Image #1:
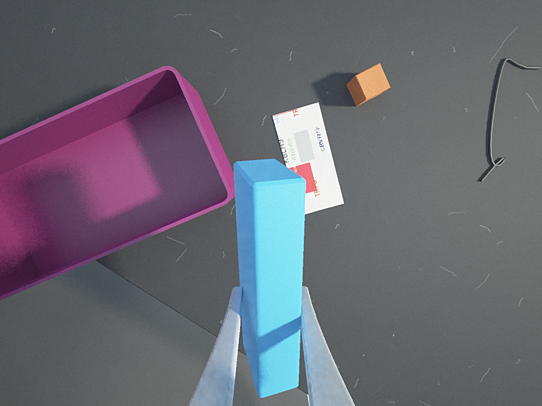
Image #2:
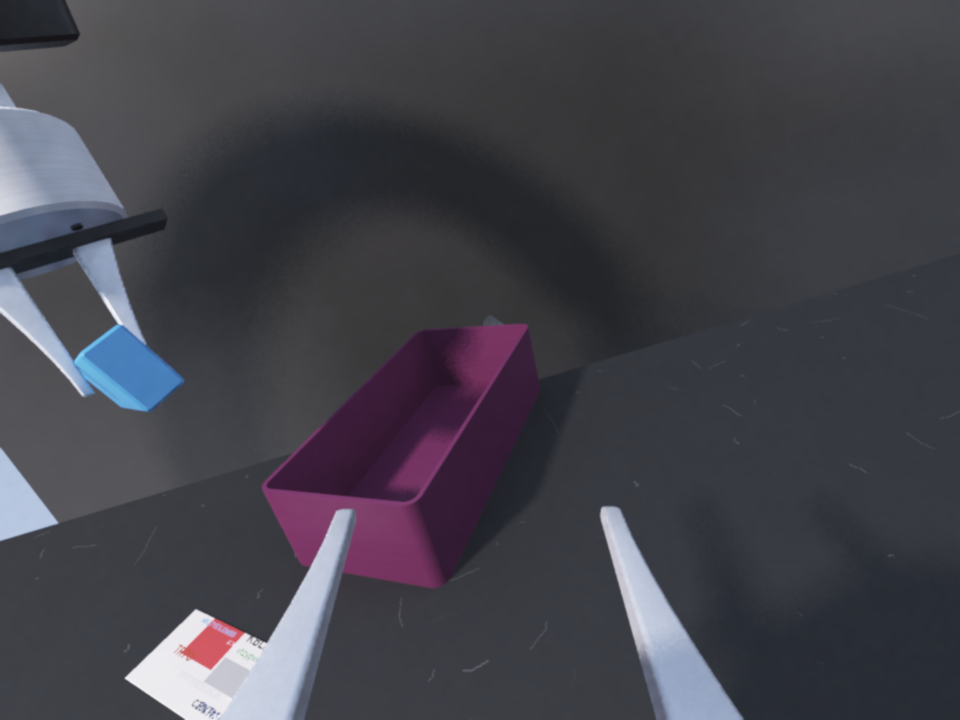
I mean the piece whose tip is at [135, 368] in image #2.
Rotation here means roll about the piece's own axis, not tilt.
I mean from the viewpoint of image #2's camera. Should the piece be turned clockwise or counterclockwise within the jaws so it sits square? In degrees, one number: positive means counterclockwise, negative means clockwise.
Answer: -17

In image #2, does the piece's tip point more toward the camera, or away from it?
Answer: toward

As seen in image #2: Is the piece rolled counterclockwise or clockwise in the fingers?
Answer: counterclockwise

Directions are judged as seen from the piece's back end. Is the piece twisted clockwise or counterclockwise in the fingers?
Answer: clockwise

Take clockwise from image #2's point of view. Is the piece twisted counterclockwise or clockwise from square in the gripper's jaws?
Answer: counterclockwise
